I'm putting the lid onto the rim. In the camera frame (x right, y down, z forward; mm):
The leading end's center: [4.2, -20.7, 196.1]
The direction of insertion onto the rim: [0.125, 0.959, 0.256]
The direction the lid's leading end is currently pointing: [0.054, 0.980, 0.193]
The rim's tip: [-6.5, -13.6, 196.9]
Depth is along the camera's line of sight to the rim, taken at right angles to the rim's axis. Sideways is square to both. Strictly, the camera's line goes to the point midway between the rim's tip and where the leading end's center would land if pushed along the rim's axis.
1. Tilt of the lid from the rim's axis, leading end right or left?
left
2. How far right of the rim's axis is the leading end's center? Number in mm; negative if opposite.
+11.5
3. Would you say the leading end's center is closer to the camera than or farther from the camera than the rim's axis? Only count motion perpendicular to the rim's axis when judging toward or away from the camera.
farther
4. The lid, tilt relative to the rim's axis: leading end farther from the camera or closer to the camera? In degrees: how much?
closer, 4°
